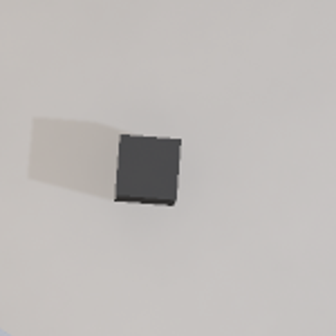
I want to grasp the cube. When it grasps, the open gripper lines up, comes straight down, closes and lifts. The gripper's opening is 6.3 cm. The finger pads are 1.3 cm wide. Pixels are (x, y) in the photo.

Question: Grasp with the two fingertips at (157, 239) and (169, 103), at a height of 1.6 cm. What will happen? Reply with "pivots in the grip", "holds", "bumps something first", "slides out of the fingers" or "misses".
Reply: holds
